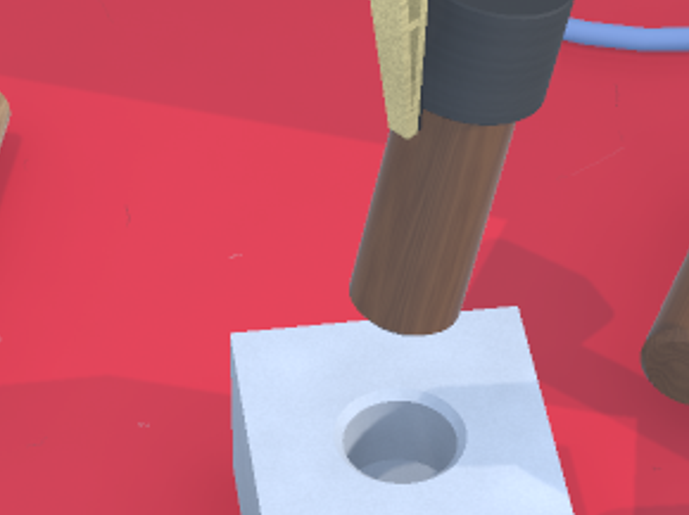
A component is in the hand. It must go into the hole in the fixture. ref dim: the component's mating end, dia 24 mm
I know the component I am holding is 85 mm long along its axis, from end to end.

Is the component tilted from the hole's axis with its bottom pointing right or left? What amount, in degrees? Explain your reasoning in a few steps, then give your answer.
Bottom at x=402, y=305
50 mm back along its center line: x=455, y=114
If it were straight, that would be at x=408, y=125
The difference has a component of 47.4 px right
At about 5.02 px/mm, that's 47.4 / 5.02 = 9.4 mm
Its upper end leans asin(9.4 / 50) = 11° that way, so its bottom points left
=> left, 11 deg

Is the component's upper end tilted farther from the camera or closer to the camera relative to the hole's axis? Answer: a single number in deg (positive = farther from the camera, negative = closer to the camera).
6

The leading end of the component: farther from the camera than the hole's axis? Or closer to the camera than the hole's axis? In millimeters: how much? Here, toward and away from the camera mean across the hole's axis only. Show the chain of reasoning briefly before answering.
Bottom at x=402, y=305, hole at x=400, y=435
Gap along the axis ≈ 34.3 mm
Pushed straight in, it lands at x=399, y=419
Its miss has a component of 16.1 px farther from the camera
Scale that way ≈ 3.3 px/mm
Offset = 16.1 / 3.3 = 4.9 mm
=> farther, 4.9 mm
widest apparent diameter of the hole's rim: 115 px
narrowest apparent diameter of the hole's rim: 82 px
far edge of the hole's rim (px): x=401, y=394
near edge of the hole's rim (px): x=398, y=476
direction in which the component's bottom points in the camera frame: [-0.15, 0.76, 0.63]
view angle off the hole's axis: 44 deg
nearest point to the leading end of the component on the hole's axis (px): x=403, y=321
